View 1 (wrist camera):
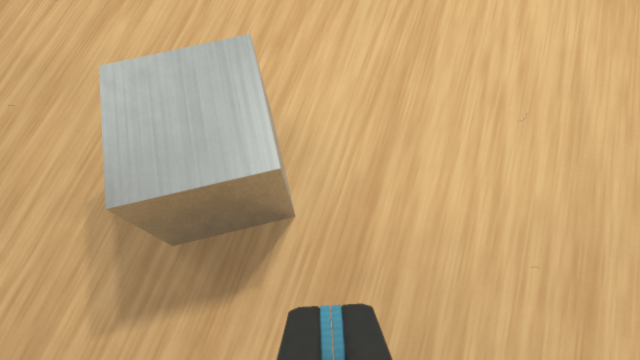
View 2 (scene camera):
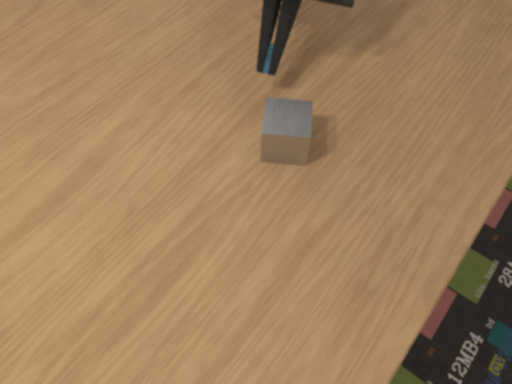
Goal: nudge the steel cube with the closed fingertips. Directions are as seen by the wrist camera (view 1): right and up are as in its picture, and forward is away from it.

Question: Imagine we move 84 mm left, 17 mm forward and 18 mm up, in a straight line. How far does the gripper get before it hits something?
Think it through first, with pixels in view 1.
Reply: Path of the gripper's tip: (330, 310) to (19, 221)
Height above the table: 38 mm to 31 mm
Nothing is in the way.
Answer: All the way

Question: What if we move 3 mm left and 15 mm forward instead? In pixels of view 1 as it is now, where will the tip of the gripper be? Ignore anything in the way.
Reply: (319, 292)

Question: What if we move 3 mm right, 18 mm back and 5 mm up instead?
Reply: (351, 316)
